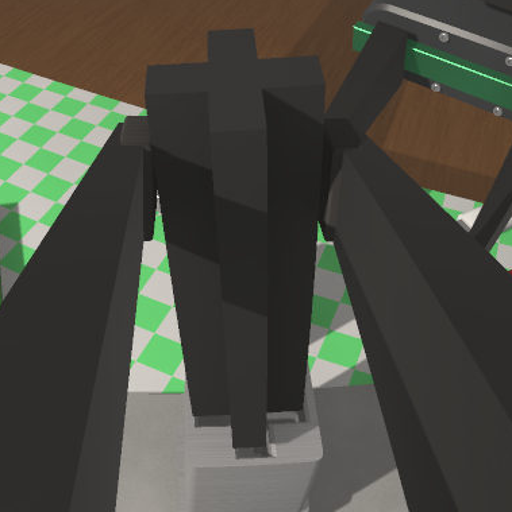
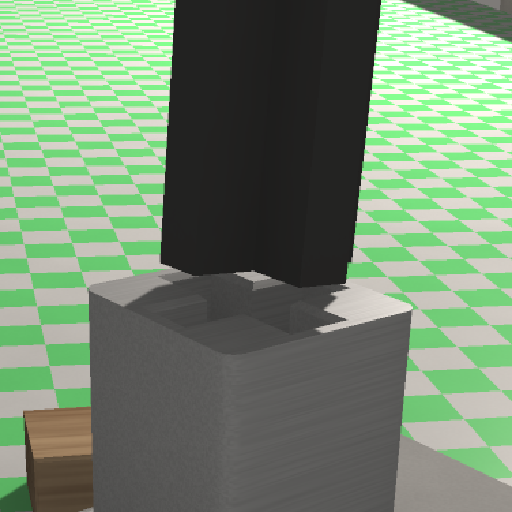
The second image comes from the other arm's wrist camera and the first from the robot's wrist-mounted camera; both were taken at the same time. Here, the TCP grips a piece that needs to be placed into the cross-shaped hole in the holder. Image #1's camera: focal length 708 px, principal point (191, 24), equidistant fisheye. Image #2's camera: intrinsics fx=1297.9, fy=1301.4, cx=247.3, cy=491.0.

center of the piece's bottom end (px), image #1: (247, 400)
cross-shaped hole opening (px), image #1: (251, 409)
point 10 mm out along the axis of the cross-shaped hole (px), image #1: (254, 391)
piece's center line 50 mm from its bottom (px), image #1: (243, 294)
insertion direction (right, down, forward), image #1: [-0.02, 0.88, 0.48]
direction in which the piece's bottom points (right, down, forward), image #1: [0.07, 0.86, 0.51]
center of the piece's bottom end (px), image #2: (258, 262)
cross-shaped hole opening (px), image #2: (248, 297)
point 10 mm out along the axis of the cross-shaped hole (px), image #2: (251, 231)
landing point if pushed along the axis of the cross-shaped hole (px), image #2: (257, 295)
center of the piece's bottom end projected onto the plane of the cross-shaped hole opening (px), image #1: (245, 409)

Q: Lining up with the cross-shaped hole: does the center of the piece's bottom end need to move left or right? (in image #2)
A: left

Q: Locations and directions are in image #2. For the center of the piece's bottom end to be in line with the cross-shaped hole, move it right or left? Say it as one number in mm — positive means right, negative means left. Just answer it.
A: -1.3

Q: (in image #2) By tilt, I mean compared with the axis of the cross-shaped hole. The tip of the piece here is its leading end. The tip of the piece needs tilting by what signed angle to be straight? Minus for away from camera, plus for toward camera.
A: -5°

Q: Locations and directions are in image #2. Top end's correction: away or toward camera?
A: toward

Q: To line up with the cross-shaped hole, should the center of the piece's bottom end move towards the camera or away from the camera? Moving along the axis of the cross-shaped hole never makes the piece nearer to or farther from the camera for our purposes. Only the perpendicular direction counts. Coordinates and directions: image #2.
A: towards

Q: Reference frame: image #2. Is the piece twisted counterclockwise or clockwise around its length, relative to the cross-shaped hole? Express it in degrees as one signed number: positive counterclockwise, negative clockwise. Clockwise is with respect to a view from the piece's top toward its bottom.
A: -2

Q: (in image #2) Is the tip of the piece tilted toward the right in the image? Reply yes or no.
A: no

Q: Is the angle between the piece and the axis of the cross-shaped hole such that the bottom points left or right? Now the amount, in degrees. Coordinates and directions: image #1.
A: right, 5°

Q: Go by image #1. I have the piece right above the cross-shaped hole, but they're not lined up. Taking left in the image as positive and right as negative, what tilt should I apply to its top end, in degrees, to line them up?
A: -5°
